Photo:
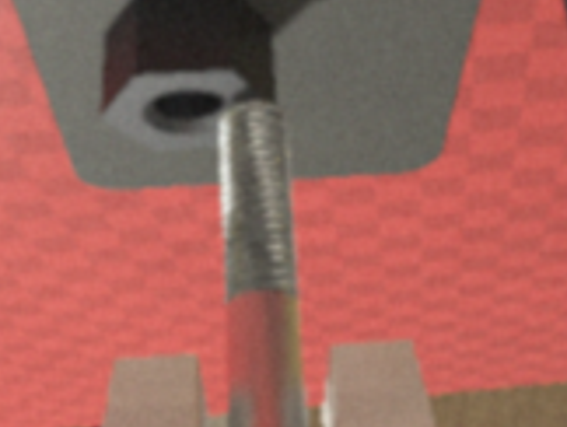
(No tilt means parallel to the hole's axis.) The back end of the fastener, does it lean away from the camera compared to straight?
No
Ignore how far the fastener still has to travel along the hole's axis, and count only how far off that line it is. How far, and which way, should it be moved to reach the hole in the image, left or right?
7.7 mm left
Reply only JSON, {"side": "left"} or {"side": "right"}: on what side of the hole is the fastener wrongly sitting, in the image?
{"side": "right"}
